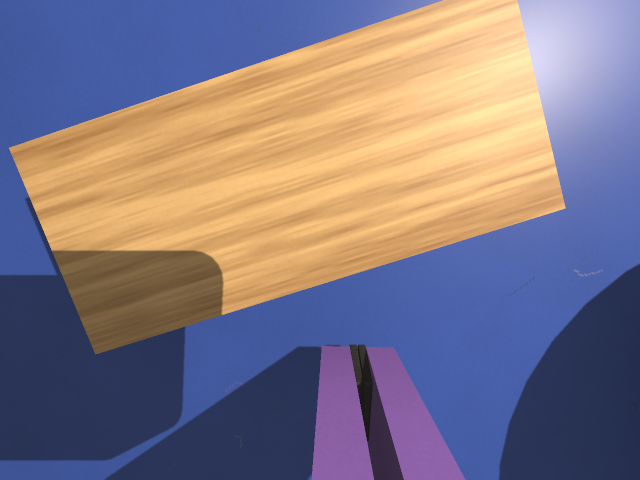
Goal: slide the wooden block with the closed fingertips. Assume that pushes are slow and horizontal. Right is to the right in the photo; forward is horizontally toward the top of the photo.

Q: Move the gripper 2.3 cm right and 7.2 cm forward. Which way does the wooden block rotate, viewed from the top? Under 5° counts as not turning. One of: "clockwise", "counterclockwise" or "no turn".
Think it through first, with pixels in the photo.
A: The push goes from (355, 370) to (459, 78).
In the photo, it goes mostly up.
The center of mass is at (294, 180).
The push's line passes right of the center of mass.
Pushing up, right of the center of mass, turns it counterclockwise.
Answer: counterclockwise
